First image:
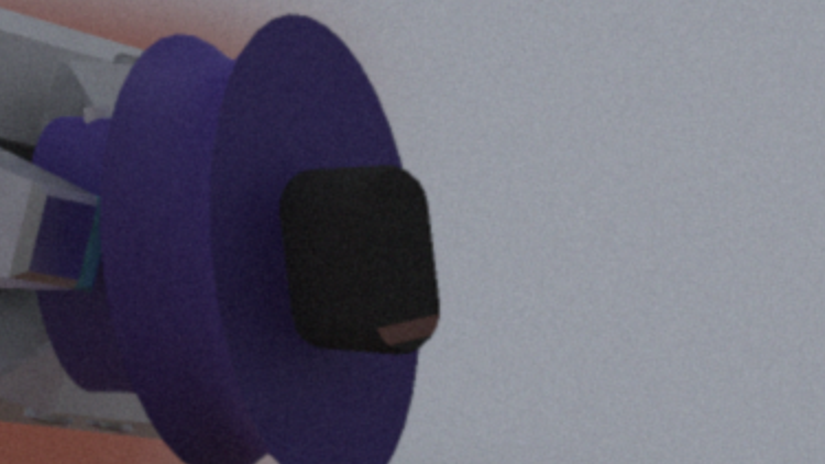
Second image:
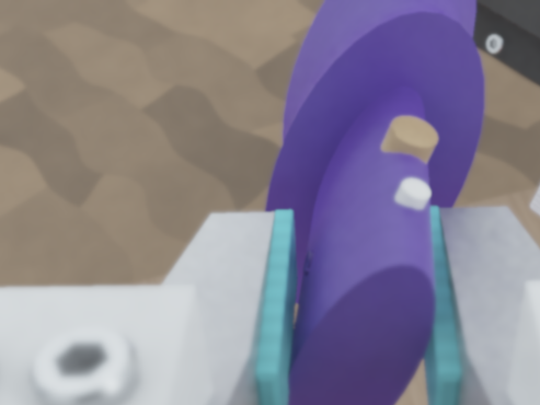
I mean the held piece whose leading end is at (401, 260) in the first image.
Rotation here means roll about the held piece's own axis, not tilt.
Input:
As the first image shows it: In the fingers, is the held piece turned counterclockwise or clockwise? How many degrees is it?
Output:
Counterclockwise, 19°
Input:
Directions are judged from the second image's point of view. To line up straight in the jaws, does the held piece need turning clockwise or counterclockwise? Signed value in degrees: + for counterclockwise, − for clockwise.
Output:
19
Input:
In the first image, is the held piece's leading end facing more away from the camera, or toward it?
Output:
Toward
